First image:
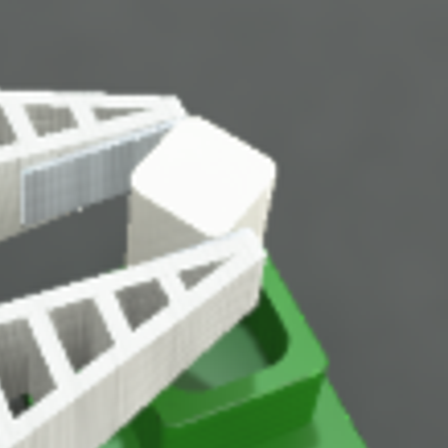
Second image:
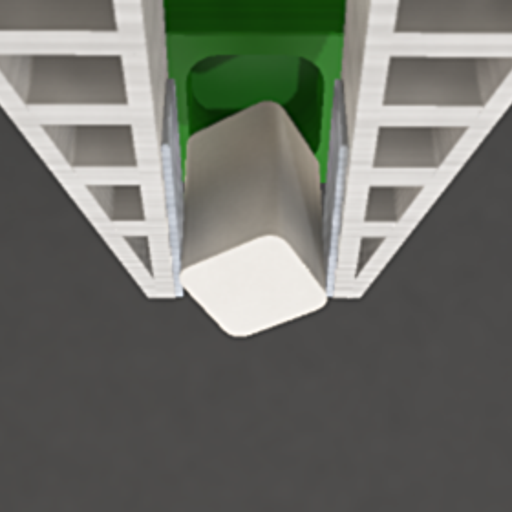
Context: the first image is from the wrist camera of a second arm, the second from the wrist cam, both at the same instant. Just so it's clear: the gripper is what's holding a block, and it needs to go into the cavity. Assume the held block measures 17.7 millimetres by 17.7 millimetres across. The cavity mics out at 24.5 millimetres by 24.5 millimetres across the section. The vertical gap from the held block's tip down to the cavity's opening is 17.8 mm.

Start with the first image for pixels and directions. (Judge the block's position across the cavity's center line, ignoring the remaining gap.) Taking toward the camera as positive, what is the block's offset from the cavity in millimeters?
3 mm
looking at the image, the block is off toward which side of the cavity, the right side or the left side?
the left side
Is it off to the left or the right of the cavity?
left
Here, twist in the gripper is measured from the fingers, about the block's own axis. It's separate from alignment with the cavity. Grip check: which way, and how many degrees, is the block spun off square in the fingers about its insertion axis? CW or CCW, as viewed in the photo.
CCW 30°
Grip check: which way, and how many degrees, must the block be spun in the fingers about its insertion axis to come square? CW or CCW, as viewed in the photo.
CW 30°
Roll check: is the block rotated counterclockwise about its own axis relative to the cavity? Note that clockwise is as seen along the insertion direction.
yes
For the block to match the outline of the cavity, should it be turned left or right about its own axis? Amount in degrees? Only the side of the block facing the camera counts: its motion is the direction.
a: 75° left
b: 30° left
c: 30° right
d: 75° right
b
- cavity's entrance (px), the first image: (209, 321)
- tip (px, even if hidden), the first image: (190, 278)
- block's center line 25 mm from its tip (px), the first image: (201, 191)
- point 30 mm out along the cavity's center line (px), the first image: (224, 225)
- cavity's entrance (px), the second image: (255, 114)
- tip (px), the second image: (253, 156)
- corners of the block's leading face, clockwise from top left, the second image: (180, 140), (274, 95), (324, 171), (235, 210)
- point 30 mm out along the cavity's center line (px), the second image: (255, 233)
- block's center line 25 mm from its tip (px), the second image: (254, 267)
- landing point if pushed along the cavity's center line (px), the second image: (253, 89)
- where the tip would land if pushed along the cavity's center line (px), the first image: (182, 332)
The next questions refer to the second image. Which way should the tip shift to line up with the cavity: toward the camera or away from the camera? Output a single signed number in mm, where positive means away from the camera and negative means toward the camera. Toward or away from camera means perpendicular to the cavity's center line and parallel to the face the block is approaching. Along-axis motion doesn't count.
5
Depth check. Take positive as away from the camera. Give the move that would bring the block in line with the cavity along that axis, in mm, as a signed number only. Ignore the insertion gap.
+5
